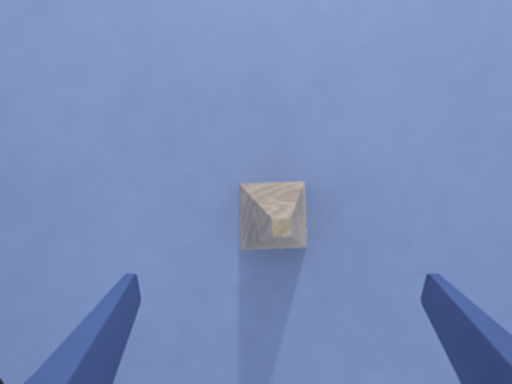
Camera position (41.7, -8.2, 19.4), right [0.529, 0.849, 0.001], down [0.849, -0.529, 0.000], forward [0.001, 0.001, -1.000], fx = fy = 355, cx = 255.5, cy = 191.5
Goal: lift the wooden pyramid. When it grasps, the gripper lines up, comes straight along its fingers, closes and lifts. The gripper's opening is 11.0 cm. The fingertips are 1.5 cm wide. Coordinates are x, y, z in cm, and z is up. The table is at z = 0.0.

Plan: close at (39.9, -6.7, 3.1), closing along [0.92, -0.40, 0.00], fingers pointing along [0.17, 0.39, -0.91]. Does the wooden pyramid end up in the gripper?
Yes
